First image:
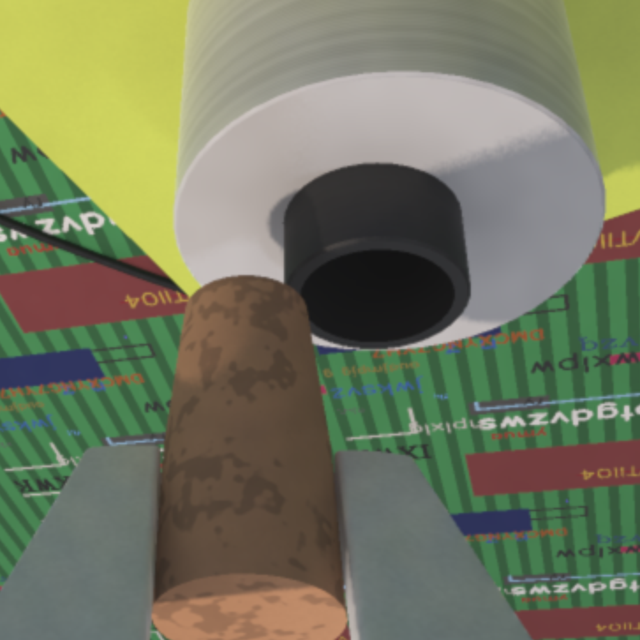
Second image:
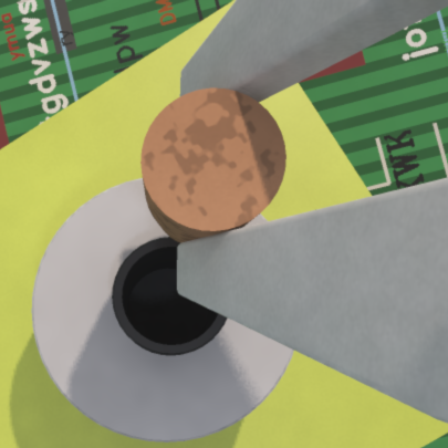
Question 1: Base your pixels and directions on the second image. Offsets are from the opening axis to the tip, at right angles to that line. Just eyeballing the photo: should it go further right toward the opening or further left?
It should go further left.
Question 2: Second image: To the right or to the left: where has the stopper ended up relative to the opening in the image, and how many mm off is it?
To the right, 4.4 mm
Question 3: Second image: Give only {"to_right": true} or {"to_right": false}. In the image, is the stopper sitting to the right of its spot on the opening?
{"to_right": true}
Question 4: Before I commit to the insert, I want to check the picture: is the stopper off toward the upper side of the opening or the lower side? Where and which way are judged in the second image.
It's off toward the upper side in the picture.
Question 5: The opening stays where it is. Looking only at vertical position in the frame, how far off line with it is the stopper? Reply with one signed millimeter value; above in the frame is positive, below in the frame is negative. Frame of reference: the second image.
+16.7 mm
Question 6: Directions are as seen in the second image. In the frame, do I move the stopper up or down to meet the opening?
down
